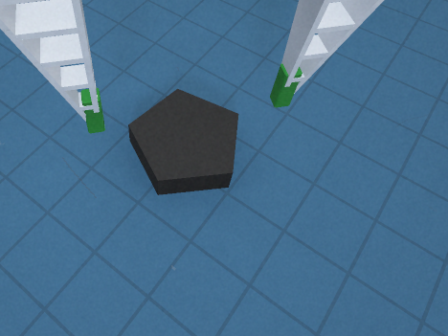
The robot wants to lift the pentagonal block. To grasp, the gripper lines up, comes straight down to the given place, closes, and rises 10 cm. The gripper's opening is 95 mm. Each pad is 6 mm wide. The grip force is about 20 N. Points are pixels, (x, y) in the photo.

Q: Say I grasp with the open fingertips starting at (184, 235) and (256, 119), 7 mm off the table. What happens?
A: It slips out as the fingers close.
